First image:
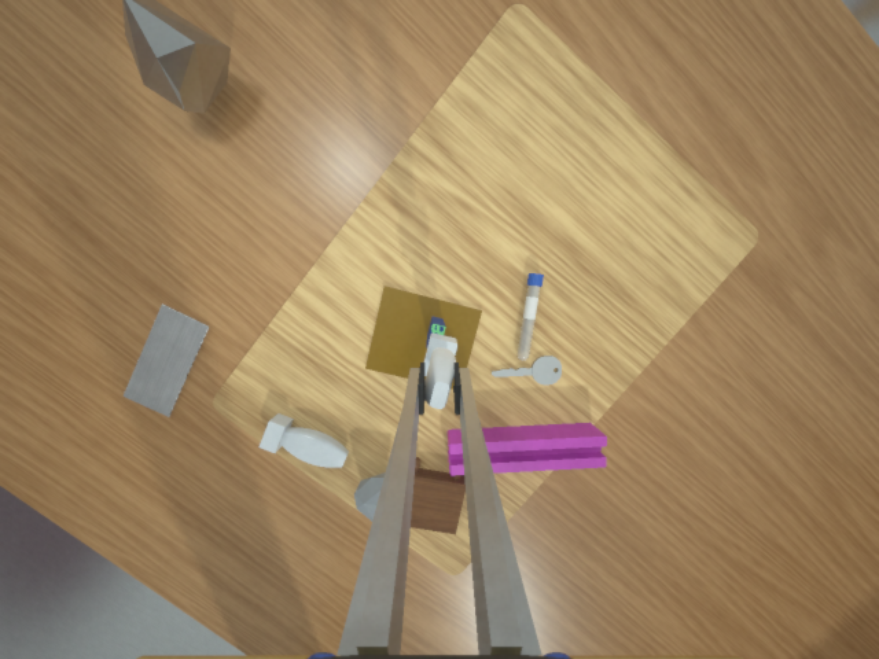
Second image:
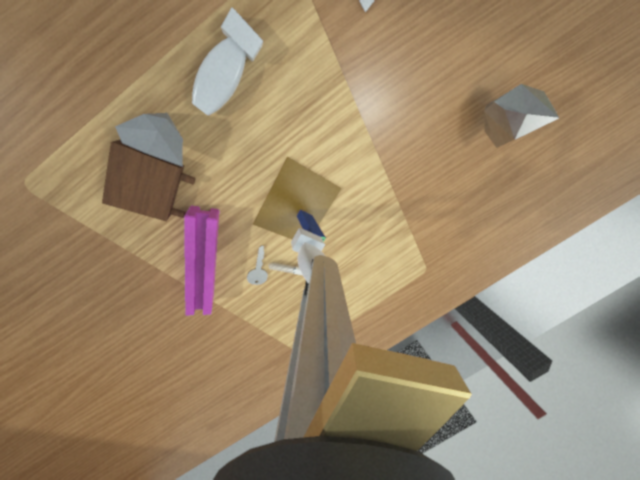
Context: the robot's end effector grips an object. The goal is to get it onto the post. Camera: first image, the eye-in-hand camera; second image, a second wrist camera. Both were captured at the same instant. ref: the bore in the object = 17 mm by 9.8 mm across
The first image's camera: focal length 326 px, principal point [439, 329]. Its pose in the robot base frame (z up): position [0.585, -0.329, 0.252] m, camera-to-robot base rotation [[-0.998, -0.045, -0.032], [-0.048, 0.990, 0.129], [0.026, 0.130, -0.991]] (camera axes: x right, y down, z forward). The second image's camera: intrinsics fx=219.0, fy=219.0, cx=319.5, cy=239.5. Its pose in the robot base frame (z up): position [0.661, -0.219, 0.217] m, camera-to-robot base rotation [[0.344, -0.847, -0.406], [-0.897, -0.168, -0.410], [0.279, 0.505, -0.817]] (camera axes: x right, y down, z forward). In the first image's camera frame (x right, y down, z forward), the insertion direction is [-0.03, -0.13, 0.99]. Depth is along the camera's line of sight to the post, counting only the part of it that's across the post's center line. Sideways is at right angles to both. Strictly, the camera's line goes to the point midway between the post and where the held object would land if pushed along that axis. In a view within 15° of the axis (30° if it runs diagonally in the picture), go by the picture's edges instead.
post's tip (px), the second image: [316, 238]

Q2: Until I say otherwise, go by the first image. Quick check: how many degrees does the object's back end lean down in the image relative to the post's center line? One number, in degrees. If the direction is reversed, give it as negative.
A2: 4.8

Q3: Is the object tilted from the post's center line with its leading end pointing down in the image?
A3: no

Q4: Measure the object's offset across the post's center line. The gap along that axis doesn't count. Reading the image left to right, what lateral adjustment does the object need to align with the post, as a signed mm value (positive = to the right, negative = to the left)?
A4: -2.2 mm

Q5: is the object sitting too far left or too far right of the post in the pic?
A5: too far right
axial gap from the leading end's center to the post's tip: 1.2 mm
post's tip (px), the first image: [435, 337]
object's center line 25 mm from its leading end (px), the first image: [439, 366]

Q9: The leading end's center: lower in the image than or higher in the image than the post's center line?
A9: lower

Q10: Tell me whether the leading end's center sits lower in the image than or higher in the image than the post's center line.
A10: lower
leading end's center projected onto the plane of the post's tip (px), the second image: [306, 239]
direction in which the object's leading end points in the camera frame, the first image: [0.00, -0.21, 0.98]

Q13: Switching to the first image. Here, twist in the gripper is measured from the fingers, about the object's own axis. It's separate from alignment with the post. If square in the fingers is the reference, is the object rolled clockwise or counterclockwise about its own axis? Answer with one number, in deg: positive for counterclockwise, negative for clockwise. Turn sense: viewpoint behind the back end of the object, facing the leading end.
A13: -13.7
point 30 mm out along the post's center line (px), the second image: [327, 257]
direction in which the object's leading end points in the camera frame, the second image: [-0.21, -0.47, 0.86]
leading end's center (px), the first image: [439, 353]
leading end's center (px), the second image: [306, 240]
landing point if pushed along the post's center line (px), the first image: [439, 352]
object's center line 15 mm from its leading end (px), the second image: [309, 248]

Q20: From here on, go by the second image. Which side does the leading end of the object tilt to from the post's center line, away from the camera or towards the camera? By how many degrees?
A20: 4.2° away
